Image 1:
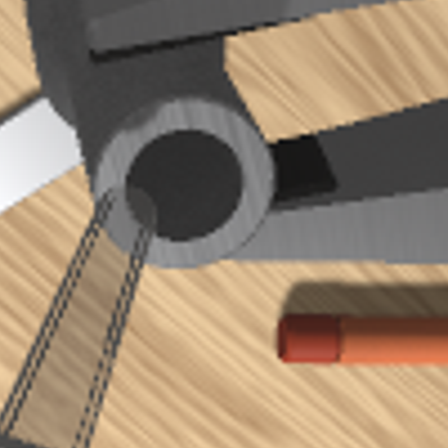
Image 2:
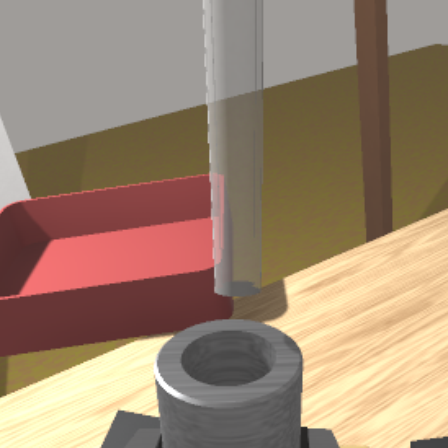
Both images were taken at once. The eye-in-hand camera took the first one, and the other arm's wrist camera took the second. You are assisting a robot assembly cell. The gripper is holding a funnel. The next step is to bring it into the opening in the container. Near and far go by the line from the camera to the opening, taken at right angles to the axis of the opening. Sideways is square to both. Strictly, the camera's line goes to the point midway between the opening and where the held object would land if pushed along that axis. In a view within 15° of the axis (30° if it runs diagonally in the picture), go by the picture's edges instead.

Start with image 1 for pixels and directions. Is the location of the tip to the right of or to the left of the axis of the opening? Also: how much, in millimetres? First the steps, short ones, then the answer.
Tip at x=126, y=213, opening at x=184, y=186
Gap along the axis ≈ 5.5 mm
Pushed straight in, it lands at x=120, y=192
Its miss has a component of 62.3 px to the left
Scale that way ≈ 10.86 px/mm
Offset = 62.3 / 10.86 = 5.7 mm
=> Left, 5.7 mm
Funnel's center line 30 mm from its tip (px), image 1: x=62, y=382
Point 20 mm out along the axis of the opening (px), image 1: x=218, y=270
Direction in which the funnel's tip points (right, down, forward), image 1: [0.21, -0.48, 0.85]
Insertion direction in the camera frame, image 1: [-0.05, -0.43, 0.90]
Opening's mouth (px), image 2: x=229, y=356
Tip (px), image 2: x=238, y=290
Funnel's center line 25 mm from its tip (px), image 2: x=234, y=70
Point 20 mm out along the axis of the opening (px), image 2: x=223, y=192
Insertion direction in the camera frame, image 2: [-0.02, 0.87, 0.49]
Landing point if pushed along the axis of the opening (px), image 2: x=239, y=328
